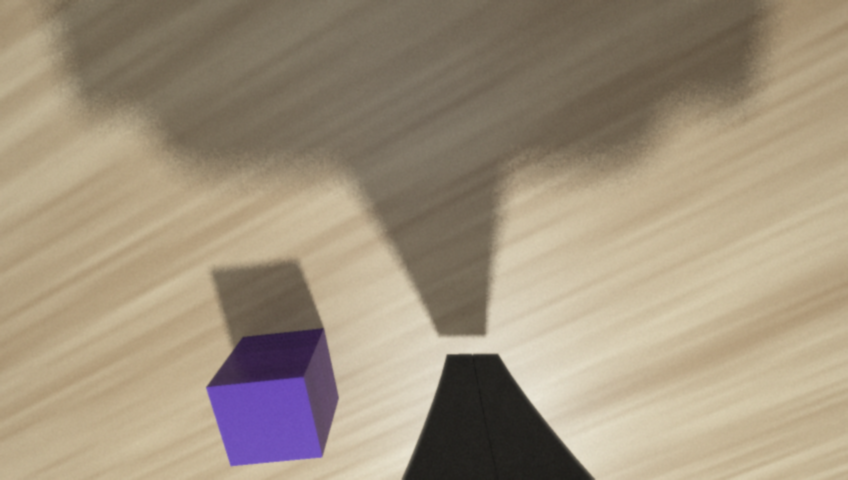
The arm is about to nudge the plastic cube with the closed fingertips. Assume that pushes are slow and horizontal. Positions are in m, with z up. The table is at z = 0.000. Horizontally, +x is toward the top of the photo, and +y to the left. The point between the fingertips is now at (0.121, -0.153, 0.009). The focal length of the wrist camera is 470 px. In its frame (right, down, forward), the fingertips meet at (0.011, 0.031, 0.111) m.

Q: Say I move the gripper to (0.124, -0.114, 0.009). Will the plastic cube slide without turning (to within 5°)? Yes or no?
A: No
